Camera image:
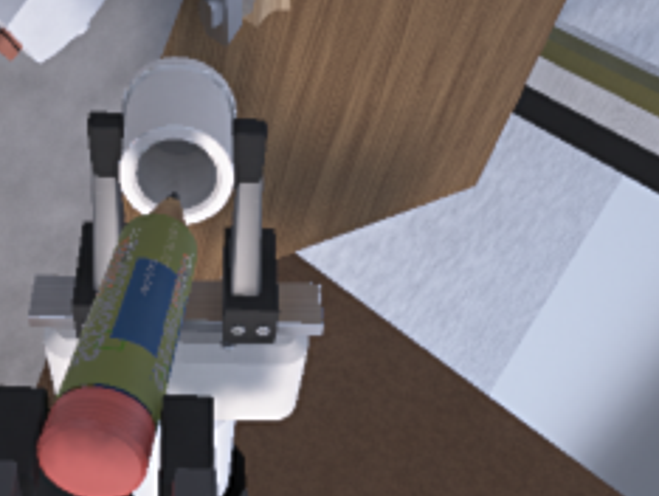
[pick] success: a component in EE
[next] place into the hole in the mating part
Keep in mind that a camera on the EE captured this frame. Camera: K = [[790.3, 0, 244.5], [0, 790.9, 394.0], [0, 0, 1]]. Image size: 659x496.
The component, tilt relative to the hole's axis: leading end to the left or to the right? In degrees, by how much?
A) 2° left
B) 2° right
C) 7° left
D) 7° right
D

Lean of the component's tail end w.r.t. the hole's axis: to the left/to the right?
left

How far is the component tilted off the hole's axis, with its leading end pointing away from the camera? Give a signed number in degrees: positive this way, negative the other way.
8

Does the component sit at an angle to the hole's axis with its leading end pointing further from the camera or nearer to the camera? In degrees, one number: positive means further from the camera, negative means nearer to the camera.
8

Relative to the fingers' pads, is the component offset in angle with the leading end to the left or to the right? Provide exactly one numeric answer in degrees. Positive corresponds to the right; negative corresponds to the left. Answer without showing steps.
7

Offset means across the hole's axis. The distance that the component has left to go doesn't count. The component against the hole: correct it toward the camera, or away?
toward the camera
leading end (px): (175, 195)
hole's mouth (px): (176, 178)
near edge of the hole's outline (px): (178, 141)
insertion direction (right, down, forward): [-0.04, -0.75, 0.66]
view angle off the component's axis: 27°
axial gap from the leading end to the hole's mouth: 0 mm
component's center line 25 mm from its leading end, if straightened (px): (172, 257)
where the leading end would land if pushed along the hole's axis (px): (175, 194)
